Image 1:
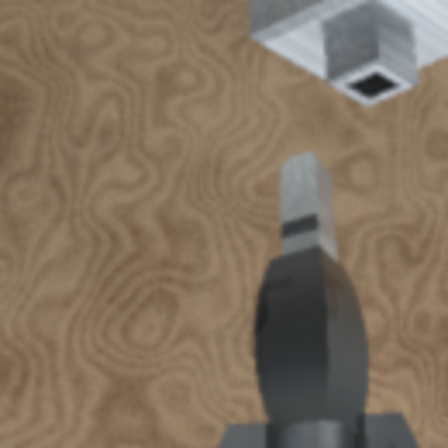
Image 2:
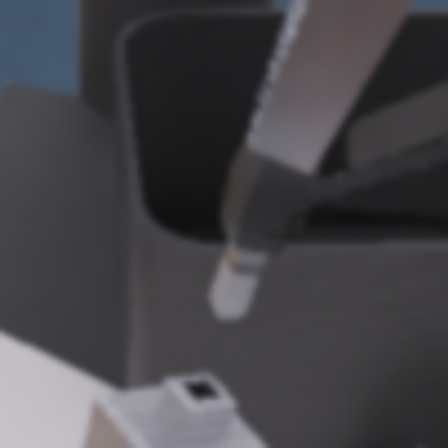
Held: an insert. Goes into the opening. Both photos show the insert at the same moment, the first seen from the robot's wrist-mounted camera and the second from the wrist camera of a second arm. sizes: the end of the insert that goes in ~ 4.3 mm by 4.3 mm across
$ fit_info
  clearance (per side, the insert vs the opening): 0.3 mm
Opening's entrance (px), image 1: (373, 85)
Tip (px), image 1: (305, 160)
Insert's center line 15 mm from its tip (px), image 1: (310, 289)
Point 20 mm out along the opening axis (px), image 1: (385, 251)
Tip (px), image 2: (224, 312)
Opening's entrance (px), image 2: (201, 390)
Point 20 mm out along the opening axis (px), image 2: (233, 273)
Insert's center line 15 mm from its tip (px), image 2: (256, 225)
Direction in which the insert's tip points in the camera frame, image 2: [-0.32, 0.75, 0.58]
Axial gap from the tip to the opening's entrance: 9 mm
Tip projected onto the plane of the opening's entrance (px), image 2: (210, 363)
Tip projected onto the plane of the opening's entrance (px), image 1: (303, 88)

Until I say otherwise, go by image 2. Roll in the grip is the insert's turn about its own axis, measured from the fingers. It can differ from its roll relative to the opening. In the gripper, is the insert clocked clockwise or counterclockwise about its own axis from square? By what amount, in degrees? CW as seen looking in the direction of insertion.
Hard to tell from this view: probably between 17° counterclockwise and 53° counterclockwise. A closer look or another angle would help.

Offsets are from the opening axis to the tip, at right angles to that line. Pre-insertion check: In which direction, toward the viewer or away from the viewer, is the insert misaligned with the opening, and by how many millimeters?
Away from the viewer, 8 mm

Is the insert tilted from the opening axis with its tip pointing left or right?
Left

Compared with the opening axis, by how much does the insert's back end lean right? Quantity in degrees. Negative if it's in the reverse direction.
+5

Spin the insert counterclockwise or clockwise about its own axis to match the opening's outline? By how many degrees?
Hard to tell from this view: somewhere between 8° clockwise and 28° counterclockwise. A closer look or another angle would help.

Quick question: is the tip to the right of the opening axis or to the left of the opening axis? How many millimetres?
0 mm

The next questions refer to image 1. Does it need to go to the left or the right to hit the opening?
right
